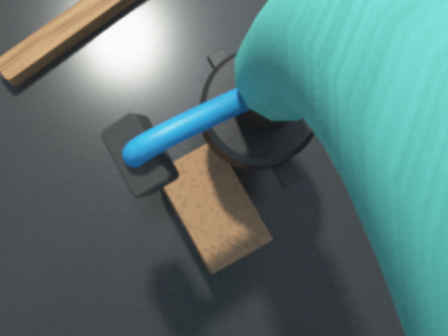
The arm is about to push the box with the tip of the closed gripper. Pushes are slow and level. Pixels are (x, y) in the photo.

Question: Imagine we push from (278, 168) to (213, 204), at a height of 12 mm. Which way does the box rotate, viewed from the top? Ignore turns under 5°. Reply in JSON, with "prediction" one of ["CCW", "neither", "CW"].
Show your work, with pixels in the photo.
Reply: In the photo, it goes mostly left.
The center of mass is at (211, 207).
The push's line passes through the center of mass.
Pushing left, through the center of mass, slides it with almost no turn.
Answer: {"prediction": "neither"}
